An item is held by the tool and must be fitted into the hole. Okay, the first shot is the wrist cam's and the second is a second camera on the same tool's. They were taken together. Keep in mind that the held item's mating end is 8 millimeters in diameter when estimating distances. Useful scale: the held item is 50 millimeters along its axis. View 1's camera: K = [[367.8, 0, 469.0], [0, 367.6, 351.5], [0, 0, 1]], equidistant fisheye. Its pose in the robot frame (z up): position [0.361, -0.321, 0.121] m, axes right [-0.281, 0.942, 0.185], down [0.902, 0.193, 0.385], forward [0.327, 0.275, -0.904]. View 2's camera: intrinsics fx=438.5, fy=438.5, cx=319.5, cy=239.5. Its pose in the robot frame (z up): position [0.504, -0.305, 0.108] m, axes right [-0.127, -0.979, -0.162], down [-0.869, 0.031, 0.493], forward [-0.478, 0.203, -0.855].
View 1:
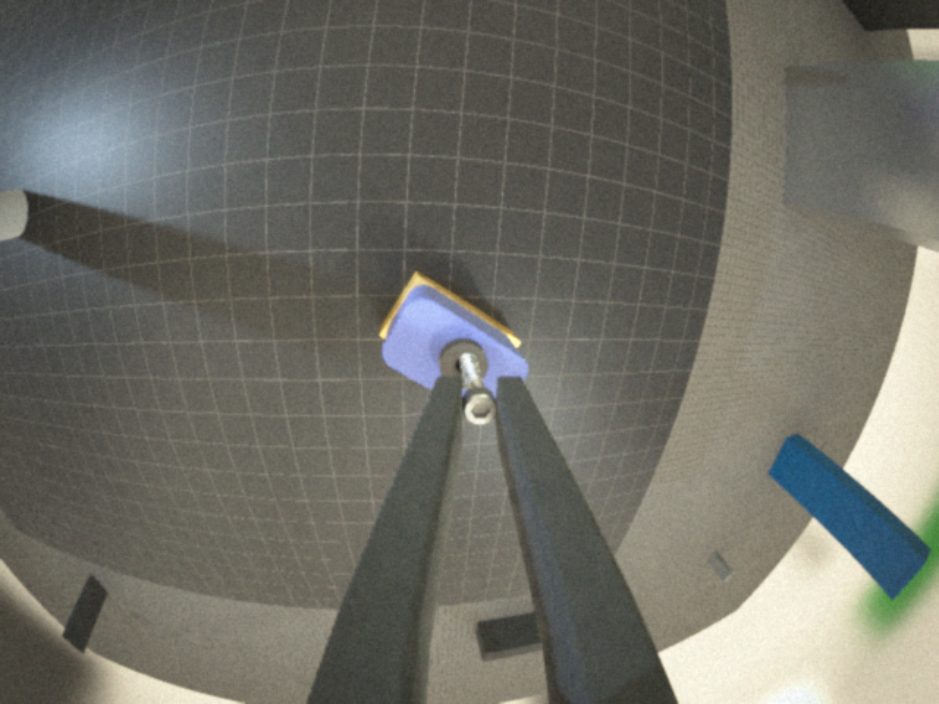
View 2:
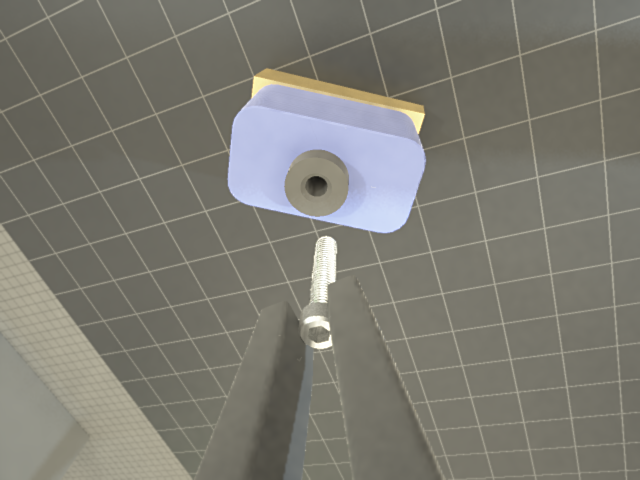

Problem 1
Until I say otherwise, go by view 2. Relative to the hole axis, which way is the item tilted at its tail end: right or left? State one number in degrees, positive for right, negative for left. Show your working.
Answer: Tip at [326, 244]
30 mm back along its center line: [322, 292]
If it were straight, that would be at [319, 292]
The difference has a component of 2.6 px right
At about 3.08 px/mm, that's 2.6 / 3.08 = 0.8 mm
Its tail end leans asin(0.8 / 30) = 2° that way, so its tip points left
Answer: +2
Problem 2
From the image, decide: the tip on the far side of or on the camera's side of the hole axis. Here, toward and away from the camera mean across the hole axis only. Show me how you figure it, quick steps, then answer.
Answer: View 2: tip at [326, 244], hole at [316, 188]
View 1: tip at [468, 360], hole at [464, 366]
Let g be the gap along the axis, d the offset away from view 2's camera, and s the offset to the right in view 2
s ≈ 7.9 mm
In view 2 it looks 20.1 mm out along the axis: 0.42 g + 0.91 d - 0.05 s = 20.1
In view 1 it looks -2.5 mm out along the axis: 0.4 g - 0.63 d - 0.66 s = -2.5
Solving: g = 24.5 mm, d = 11.2 mm
Answer: far side
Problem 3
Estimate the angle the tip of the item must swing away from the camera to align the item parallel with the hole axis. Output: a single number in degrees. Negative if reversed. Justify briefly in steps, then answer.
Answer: Tip at [326, 244]
30 mm back along its center line: [322, 292]
If it were straight, that would be at [319, 292]
The difference has a component of 0.5 px towards the camera
At about 2.44 px/mm, that's 0.5 / 2.44 = 0.2 mm
Its tail end leans asin(0.2 / 30) = 0° that way
Answer: 0
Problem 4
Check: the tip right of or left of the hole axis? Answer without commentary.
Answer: right
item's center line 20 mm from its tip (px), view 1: [472, 377]
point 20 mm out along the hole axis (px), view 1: [468, 382]
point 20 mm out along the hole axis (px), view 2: [311, 210]
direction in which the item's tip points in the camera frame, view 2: [0.05, -0.51, 0.86]
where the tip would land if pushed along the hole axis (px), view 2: [330, 214]
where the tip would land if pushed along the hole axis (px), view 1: [462, 343]
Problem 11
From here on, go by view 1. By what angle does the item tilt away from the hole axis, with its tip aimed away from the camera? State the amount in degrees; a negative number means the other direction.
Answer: +1
